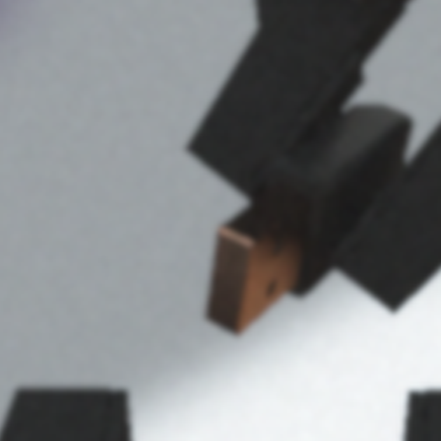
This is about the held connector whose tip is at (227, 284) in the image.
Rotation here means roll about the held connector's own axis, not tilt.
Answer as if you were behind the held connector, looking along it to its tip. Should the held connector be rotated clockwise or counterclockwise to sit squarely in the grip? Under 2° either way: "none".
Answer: Counterclockwise
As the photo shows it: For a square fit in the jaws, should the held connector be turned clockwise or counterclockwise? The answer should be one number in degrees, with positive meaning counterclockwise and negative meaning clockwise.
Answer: -19.0
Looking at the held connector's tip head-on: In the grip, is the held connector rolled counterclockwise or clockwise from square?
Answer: Counterclockwise
